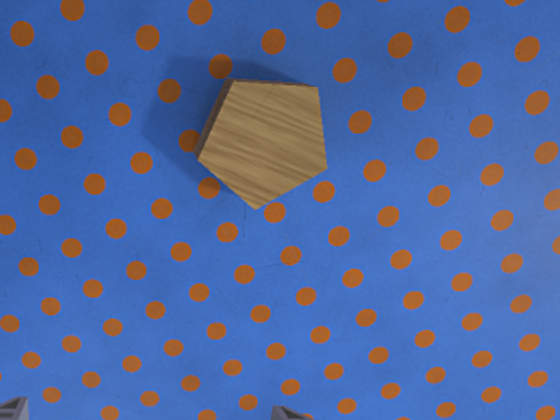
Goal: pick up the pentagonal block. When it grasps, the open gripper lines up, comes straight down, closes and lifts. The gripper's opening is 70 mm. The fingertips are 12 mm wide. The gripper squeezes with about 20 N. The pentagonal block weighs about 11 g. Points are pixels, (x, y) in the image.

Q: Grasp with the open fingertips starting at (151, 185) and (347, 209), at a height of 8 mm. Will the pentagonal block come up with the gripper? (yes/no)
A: no
